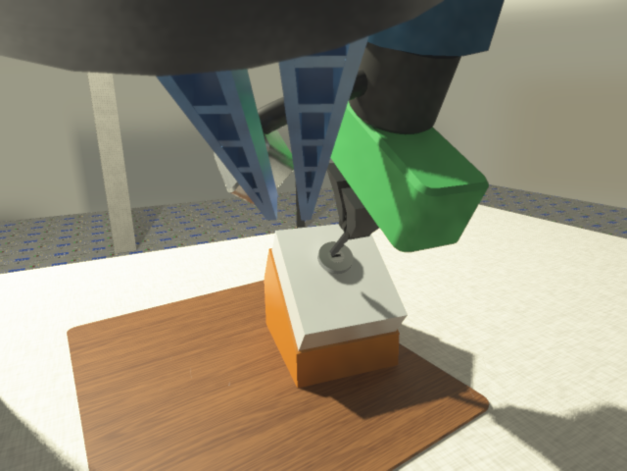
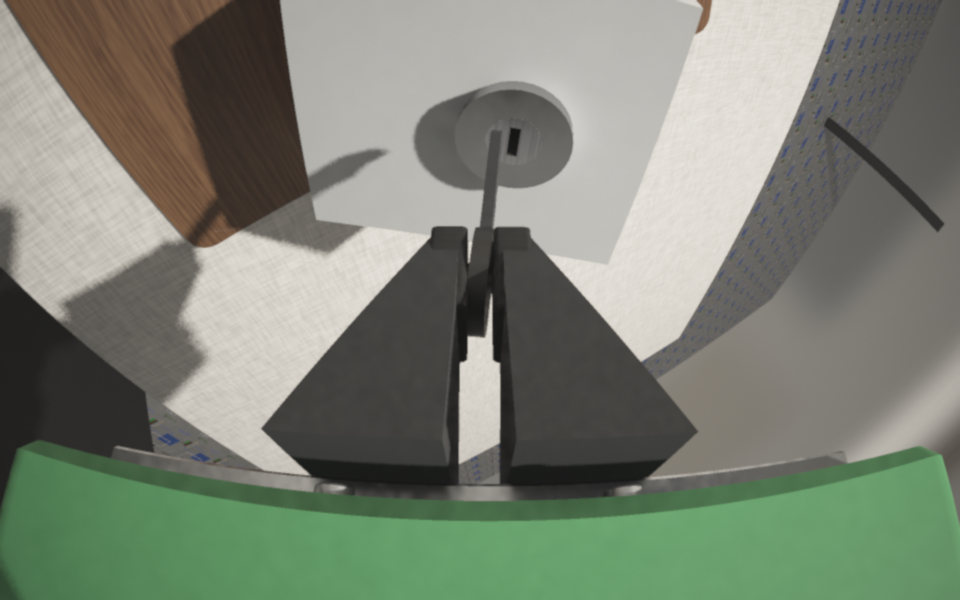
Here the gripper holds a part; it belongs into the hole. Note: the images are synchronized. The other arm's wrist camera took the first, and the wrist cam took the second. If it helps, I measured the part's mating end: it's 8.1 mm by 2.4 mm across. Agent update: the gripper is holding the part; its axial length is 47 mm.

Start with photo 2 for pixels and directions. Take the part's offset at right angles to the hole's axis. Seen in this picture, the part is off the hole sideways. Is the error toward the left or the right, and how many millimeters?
Toward the left, 4 mm
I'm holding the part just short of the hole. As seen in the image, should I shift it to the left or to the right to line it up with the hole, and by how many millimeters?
To the right, 4 mm
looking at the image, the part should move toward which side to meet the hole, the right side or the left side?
the right side
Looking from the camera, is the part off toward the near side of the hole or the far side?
Near side
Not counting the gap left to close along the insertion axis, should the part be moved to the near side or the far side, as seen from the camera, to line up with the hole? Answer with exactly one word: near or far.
far
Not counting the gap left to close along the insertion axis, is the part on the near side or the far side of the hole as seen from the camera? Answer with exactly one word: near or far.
near
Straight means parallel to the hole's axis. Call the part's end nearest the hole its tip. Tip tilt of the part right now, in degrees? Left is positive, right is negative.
+4°
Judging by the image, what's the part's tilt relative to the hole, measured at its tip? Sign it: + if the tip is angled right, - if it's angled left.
-4°
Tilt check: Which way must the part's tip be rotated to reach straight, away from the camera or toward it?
The tip must be rotated 19° away from the camera.
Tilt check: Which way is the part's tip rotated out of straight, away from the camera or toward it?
The tip is rotated 19° toward the camera.
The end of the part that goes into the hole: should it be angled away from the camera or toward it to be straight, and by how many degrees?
Away from the camera, 19°
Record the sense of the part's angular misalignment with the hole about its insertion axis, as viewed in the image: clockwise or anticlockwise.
anticlockwise
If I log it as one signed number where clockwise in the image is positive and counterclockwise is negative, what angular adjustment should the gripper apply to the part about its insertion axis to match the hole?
5°
